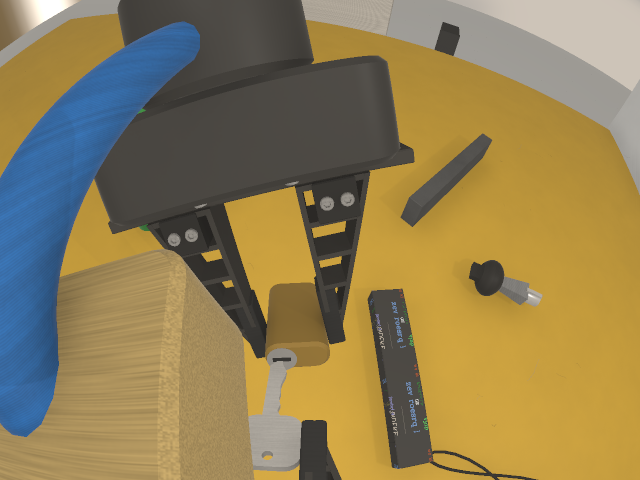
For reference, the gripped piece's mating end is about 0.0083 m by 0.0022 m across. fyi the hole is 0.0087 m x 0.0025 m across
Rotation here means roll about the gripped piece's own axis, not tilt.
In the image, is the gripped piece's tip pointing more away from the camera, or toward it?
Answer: away

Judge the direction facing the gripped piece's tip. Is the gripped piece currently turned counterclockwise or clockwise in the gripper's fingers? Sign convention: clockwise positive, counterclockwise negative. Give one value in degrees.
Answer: 0
